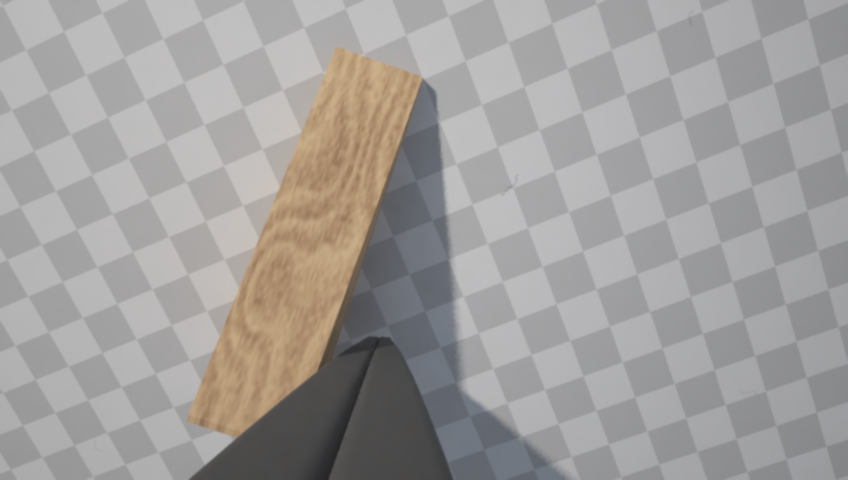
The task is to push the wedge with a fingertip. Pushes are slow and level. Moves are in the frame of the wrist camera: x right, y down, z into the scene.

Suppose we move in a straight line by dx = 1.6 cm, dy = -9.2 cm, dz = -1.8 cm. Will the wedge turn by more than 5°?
No.

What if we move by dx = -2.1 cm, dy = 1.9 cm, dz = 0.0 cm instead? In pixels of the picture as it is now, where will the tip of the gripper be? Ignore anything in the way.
(312, 406)

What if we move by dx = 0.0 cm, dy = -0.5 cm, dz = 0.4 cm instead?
(380, 324)
